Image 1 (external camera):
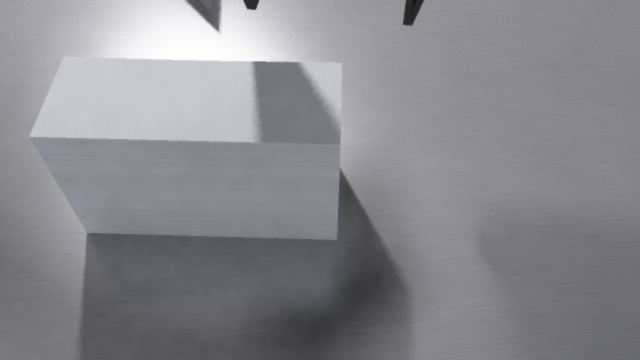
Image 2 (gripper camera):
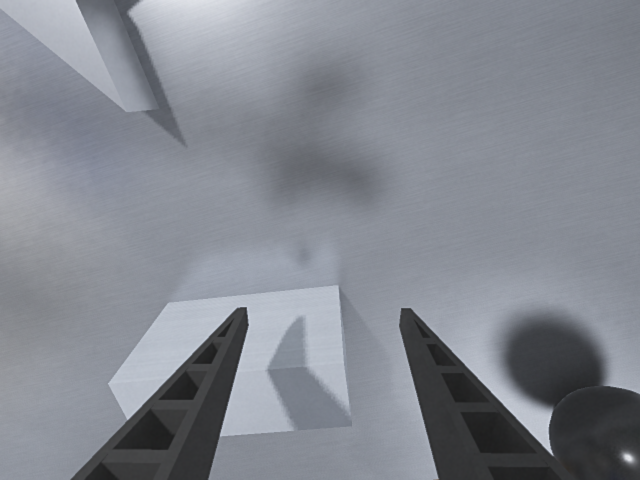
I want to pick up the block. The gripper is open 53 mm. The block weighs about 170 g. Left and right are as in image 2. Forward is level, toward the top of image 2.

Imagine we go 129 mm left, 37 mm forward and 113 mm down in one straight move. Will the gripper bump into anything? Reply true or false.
true
